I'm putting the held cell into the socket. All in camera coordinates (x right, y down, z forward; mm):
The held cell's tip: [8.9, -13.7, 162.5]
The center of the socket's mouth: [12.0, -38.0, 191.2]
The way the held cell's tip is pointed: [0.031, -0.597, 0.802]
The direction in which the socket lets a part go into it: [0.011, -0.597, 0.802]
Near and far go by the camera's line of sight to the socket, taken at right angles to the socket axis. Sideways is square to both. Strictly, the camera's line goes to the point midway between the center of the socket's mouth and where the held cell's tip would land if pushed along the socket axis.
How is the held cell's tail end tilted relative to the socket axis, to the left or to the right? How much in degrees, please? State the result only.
Left, 1°

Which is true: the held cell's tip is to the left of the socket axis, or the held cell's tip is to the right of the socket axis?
Left

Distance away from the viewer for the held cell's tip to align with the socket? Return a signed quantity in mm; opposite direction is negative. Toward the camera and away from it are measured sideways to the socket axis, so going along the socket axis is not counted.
-2.1
